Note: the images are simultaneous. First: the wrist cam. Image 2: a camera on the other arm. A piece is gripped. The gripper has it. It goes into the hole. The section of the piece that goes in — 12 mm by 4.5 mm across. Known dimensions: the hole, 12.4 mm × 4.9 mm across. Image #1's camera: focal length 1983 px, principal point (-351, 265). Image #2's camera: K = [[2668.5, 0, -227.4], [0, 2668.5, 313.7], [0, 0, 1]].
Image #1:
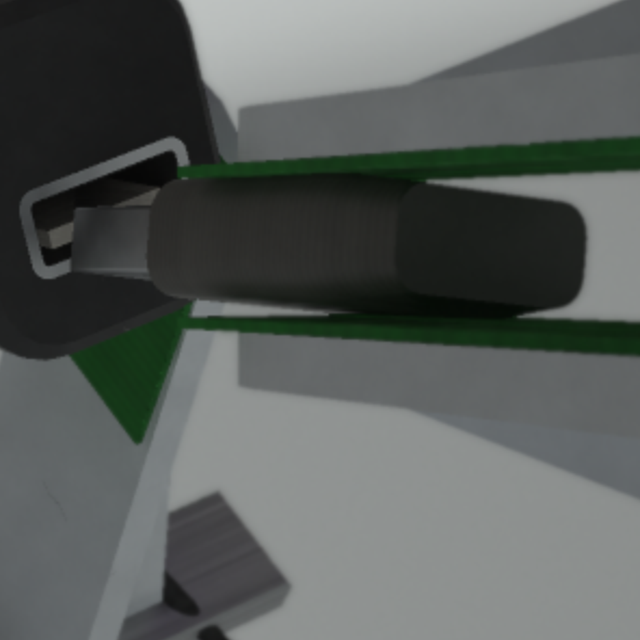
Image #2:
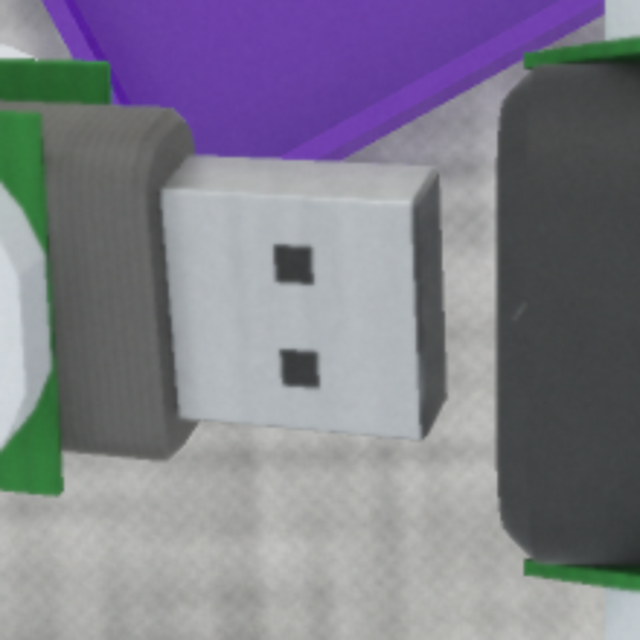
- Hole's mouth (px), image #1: (109, 207)
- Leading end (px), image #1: (142, 247)
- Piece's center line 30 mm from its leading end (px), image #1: (454, 246)
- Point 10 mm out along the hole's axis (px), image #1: (191, 224)
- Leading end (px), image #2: (433, 304)
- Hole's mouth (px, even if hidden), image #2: (511, 303)
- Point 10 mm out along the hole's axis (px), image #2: (293, 304)
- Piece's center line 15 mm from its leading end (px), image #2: (120, 283)
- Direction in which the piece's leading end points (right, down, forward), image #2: [0.89, 0.07, -0.45]
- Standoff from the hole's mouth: 3.3 mm
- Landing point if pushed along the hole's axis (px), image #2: (507, 304)
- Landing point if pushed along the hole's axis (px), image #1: (117, 241)

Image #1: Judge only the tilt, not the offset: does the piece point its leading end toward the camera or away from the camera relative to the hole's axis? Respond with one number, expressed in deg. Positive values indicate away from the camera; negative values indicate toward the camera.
0

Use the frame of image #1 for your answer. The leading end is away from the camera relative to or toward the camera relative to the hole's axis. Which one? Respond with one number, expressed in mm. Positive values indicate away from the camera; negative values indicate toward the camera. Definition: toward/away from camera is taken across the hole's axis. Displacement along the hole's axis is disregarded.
1.3

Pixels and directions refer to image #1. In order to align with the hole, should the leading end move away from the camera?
No

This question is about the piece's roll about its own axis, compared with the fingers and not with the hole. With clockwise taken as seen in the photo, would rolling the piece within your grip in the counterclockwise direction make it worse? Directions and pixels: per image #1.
No

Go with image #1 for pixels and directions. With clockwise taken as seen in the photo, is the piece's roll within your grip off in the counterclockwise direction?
No

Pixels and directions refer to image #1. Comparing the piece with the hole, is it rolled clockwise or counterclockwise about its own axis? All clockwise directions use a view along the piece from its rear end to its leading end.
Clockwise

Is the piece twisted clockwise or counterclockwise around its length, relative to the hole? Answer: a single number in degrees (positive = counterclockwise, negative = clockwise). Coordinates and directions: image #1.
-25

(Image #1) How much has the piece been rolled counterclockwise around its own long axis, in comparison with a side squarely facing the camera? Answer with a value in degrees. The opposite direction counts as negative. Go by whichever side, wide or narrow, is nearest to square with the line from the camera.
-6
